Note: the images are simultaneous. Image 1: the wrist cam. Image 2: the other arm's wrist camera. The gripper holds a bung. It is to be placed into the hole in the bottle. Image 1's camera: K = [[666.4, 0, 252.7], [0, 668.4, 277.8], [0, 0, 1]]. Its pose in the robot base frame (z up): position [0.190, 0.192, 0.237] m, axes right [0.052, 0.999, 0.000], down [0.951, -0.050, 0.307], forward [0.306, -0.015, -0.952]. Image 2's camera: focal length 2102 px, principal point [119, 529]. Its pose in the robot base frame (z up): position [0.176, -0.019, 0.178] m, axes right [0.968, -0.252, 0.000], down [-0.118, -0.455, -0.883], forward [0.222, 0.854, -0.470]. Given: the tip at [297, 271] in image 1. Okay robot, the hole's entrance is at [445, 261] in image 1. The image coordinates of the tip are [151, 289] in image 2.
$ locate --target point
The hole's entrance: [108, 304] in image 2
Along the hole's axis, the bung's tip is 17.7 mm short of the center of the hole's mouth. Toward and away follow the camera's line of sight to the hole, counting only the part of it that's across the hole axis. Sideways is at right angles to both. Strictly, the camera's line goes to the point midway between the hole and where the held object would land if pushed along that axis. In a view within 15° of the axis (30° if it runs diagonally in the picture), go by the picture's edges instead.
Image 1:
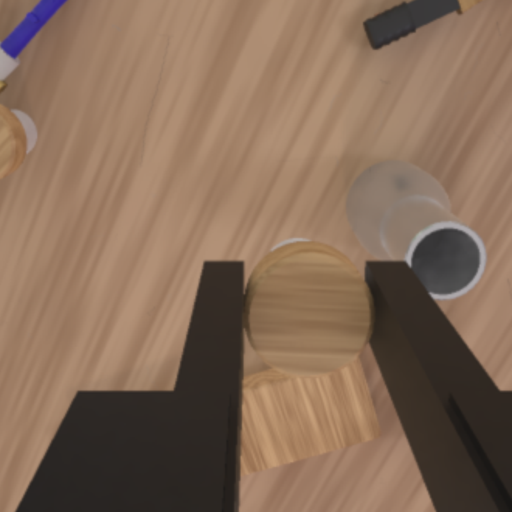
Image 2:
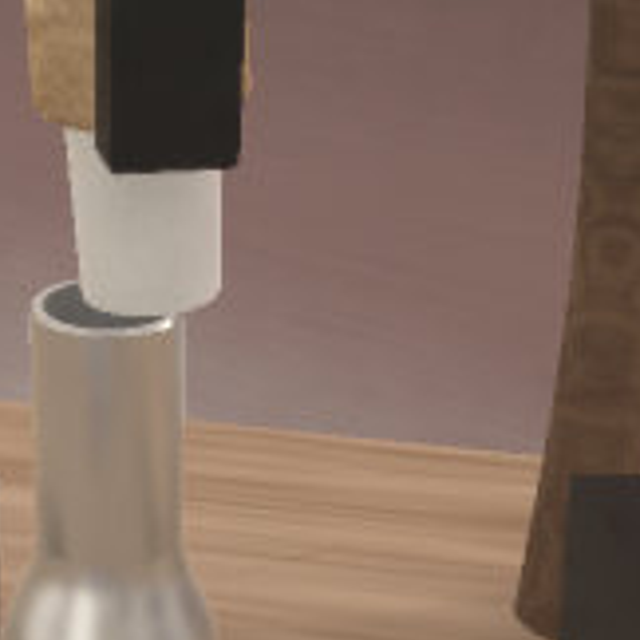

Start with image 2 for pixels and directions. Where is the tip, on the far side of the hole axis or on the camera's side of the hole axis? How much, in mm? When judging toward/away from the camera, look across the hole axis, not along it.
Camera's side, 39.3 mm
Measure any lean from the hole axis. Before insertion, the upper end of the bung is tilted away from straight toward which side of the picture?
Left
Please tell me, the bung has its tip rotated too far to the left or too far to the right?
Too far to the right.
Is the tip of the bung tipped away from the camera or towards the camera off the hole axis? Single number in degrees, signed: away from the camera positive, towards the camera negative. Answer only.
+0.6
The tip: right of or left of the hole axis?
Right
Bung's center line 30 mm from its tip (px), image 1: [307, 310]
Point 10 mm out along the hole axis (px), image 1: [456, 273]
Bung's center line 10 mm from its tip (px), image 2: [146, 207]
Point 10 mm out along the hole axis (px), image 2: [107, 234]
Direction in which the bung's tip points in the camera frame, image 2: [0.06, 0.88, 0.48]
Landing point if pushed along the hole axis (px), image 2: [150, 428]
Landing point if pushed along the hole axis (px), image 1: [292, 251]
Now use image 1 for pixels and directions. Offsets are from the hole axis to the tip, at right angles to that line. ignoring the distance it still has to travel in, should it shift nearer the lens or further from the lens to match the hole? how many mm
further from the lens, 23.6 mm
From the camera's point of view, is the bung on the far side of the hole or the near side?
The near side
